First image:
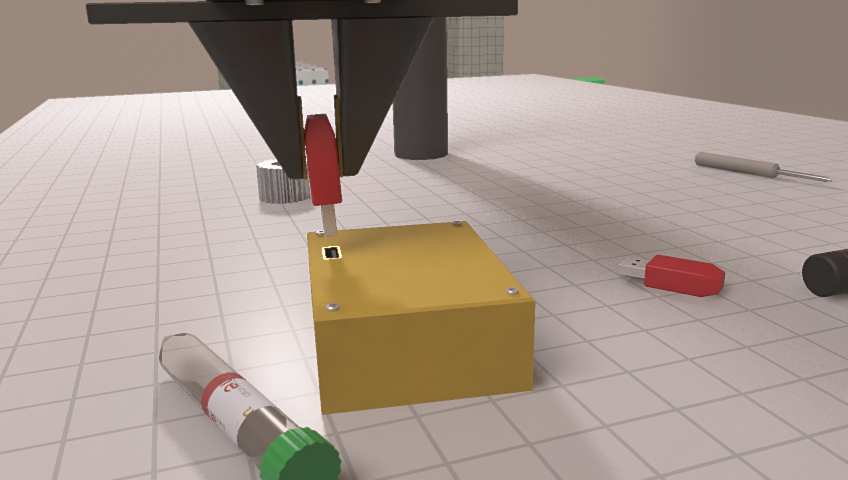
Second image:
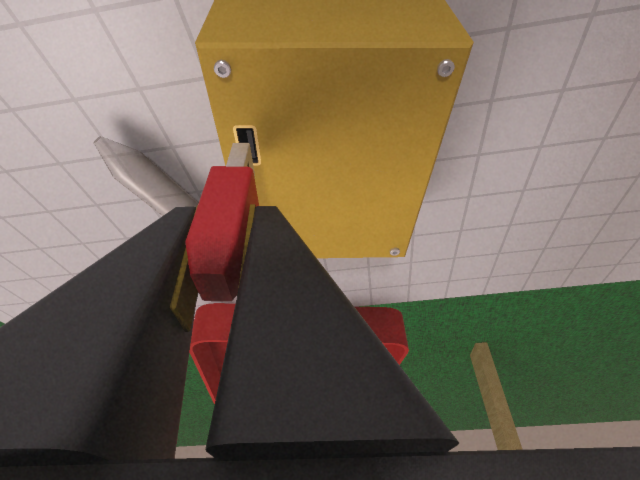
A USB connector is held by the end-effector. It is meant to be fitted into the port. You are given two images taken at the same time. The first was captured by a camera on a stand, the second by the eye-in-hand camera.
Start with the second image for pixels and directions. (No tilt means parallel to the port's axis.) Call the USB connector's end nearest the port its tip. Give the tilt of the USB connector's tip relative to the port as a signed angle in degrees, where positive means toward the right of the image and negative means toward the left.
+2.8°

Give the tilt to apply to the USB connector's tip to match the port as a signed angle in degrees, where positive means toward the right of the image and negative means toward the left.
-2.8°

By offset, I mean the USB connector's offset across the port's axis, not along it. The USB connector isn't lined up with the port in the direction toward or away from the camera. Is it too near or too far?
Too near
